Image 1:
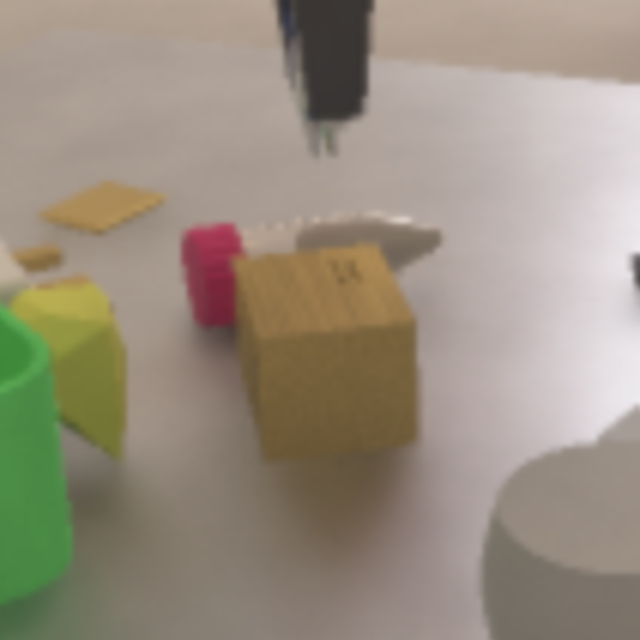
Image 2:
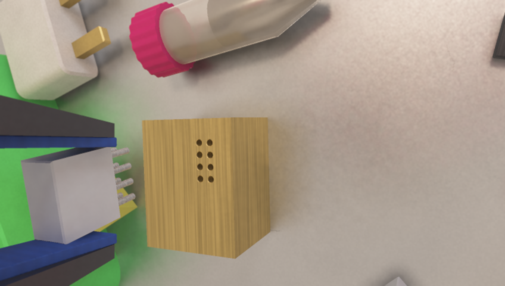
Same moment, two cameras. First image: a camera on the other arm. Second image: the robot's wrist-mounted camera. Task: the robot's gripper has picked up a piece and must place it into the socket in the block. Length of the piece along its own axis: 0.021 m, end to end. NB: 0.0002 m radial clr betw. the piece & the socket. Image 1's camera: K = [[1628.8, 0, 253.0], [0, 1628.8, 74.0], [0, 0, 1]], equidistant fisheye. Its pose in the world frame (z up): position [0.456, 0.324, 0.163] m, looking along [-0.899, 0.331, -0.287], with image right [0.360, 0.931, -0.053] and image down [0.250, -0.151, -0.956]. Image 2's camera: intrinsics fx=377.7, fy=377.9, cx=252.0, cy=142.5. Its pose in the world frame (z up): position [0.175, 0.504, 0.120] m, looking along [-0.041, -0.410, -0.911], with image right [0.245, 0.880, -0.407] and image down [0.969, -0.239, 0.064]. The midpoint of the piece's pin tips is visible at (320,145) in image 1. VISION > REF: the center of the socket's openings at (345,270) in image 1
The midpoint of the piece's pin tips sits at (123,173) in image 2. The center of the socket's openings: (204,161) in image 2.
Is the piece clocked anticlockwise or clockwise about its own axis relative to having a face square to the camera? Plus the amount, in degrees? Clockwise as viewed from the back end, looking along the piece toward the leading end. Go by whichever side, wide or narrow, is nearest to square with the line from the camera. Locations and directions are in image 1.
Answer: Unclear from this view: somewhere between 1° anticlockwise and 48° anticlockwise. I'd look again from closer, or from another side.

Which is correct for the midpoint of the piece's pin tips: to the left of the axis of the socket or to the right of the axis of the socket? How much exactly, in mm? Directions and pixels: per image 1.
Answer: 4 mm left

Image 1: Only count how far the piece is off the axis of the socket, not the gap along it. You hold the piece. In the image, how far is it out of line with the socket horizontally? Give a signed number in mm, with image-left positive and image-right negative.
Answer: +4 mm

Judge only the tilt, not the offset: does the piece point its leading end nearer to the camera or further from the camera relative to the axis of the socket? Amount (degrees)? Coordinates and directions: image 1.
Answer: 7° further

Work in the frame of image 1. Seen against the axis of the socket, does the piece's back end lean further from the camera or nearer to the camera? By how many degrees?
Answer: 7° nearer

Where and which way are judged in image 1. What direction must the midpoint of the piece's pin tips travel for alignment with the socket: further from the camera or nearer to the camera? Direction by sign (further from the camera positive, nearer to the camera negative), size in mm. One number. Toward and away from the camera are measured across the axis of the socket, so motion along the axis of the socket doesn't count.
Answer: +1

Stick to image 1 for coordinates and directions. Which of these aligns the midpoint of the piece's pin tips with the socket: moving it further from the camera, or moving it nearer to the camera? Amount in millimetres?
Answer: 1 mm further
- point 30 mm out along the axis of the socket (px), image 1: (340,132)
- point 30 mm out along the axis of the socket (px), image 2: (131,176)
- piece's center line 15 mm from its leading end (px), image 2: (68,193)
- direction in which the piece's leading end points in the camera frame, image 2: [0.40, -0.18, 0.90]
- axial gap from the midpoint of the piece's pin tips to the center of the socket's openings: 28 mm
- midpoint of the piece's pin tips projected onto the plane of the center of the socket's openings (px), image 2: (191,160)
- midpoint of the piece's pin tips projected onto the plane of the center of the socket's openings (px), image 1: (325,271)
